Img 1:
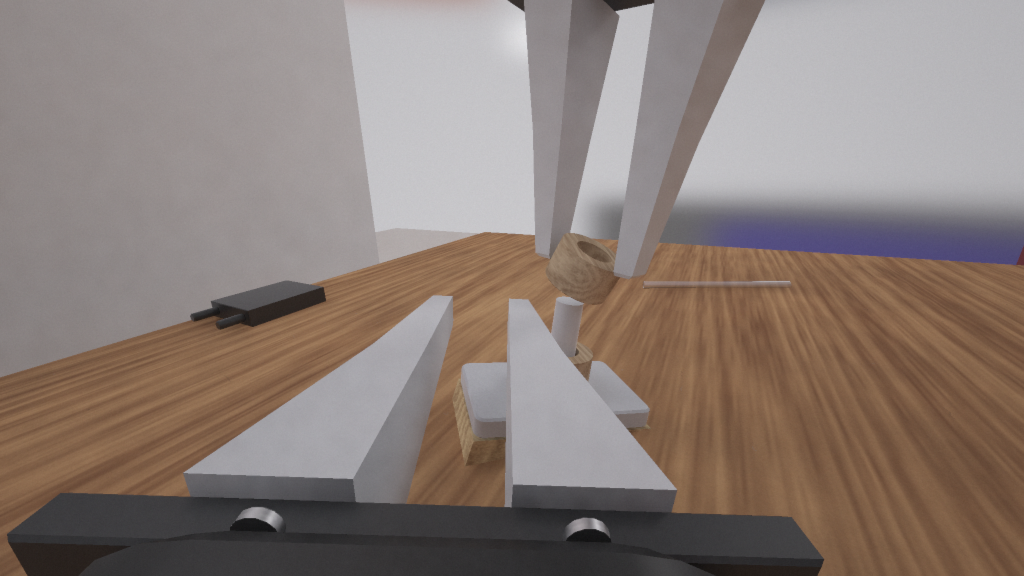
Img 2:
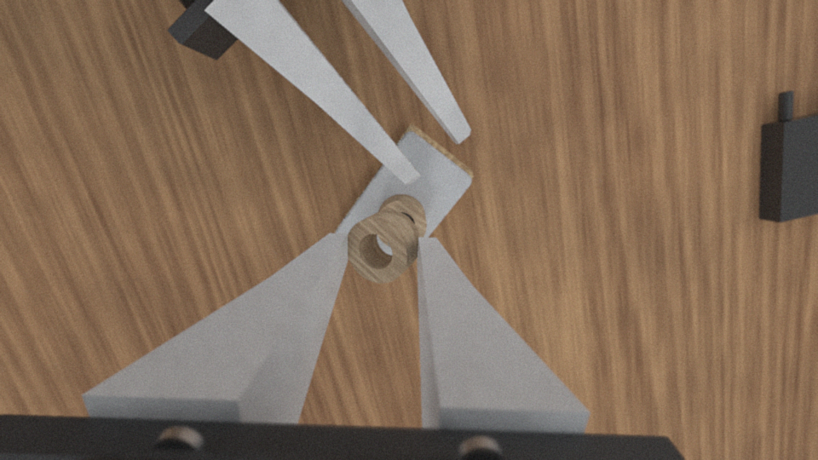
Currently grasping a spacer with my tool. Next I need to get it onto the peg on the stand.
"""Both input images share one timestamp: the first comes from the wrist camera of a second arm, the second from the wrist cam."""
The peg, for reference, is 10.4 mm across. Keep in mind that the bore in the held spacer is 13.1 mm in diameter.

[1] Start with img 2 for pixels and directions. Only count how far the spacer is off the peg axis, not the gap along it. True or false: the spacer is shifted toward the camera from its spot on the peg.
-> True
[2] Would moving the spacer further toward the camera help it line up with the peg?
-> No
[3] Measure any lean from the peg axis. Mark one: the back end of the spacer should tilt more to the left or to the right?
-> right
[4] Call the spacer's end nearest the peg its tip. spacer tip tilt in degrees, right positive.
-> 22.5
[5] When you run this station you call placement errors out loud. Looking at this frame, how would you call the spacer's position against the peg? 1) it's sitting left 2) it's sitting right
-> 1
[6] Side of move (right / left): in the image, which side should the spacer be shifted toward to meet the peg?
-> Right
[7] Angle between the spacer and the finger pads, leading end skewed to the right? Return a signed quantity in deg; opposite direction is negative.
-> 22.5
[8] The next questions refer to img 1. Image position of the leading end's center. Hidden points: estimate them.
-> (575, 283)
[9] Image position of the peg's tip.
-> (569, 300)
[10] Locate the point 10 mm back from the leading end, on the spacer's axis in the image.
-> (588, 261)
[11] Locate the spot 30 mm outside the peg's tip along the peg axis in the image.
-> (582, 220)
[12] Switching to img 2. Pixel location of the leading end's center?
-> (392, 239)
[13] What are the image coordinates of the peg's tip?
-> (400, 240)
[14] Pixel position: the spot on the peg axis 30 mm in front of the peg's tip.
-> (398, 272)
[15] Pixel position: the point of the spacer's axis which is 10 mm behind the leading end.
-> (380, 248)
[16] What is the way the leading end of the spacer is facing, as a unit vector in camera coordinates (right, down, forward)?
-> [0.38, -0.28, 0.88]
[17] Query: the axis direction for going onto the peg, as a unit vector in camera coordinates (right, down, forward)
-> [0.00, -0.32, 0.95]
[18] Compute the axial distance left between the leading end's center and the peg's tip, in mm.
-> 7.9
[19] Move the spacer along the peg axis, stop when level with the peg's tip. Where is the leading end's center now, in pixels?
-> (393, 232)
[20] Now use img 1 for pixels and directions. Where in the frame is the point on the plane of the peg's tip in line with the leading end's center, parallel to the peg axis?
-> (571, 304)
